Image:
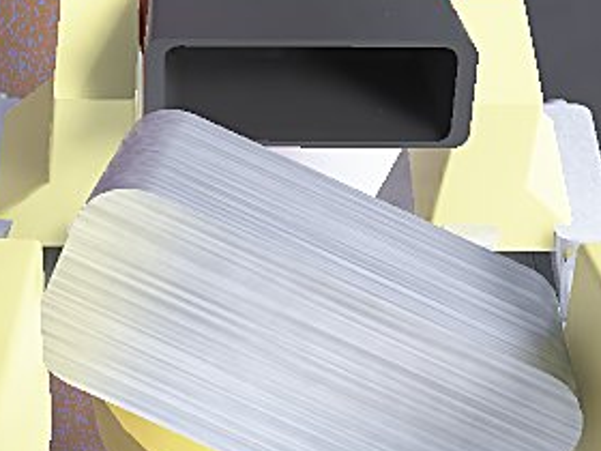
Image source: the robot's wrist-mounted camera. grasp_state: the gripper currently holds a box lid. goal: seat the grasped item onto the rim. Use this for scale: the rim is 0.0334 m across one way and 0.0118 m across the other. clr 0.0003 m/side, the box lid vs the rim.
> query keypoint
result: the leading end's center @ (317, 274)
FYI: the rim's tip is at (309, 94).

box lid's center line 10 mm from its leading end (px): (308, 332)
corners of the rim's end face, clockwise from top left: (143, 38), (480, 40), (468, 148), (144, 146)
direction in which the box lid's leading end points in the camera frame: [0.16, -0.38, 0.91]
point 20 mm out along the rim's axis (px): (327, 184)
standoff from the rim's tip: 28 mm
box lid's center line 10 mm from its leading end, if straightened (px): (328, 341)
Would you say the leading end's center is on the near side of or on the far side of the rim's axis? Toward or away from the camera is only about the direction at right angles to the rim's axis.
far side
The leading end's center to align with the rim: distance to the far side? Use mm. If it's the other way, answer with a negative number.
-4
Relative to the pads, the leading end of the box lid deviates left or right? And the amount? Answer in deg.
9.1° right
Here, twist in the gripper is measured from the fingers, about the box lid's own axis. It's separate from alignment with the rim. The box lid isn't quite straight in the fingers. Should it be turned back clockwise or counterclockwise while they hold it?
It should be turned back counterclockwise, 22.5 degrees.
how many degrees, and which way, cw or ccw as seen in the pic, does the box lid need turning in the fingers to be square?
22.5° ccw
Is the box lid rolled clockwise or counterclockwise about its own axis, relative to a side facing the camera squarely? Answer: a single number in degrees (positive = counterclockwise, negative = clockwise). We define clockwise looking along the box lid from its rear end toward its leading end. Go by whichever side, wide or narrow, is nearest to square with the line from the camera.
-16.8
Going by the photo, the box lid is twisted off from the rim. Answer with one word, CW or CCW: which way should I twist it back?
CCW
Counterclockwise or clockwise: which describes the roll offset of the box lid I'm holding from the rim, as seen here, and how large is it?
Clockwise, 22.2°.
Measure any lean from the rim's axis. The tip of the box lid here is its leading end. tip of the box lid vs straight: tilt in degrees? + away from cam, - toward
+6.0°
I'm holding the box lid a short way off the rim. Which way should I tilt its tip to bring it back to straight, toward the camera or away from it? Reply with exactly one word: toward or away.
toward
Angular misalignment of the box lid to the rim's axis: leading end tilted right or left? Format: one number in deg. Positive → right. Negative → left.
+8.0
